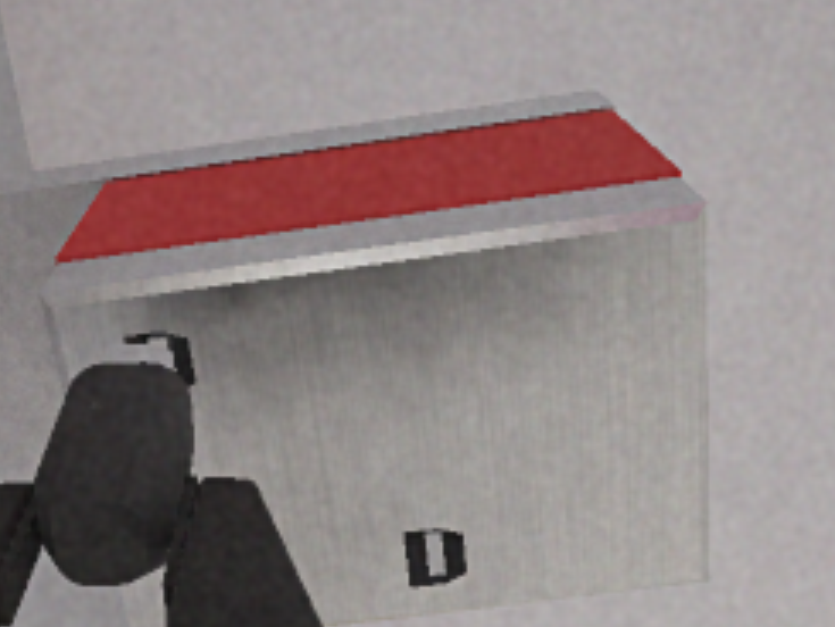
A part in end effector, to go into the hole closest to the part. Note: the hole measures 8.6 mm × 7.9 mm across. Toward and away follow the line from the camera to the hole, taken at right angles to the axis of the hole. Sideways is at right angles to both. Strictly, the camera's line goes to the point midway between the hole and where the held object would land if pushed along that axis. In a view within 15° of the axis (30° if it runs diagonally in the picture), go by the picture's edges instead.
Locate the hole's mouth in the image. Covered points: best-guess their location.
[161, 365]

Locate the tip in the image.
[143, 376]

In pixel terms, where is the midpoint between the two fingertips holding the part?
[120, 494]

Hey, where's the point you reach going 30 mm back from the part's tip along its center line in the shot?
[110, 501]

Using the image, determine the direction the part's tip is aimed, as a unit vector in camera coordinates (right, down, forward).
[-0.01, -0.49, 0.87]

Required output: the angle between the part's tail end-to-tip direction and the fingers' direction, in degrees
2.3°

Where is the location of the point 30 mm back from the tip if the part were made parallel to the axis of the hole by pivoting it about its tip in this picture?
[104, 489]

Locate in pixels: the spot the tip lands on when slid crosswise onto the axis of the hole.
[147, 407]

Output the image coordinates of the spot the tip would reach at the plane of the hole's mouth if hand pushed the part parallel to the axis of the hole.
[157, 335]

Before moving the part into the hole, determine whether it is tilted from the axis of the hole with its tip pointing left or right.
Left

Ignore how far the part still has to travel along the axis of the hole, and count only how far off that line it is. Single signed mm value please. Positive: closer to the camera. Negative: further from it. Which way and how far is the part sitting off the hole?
3.6

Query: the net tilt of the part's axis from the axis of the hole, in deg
2.5°
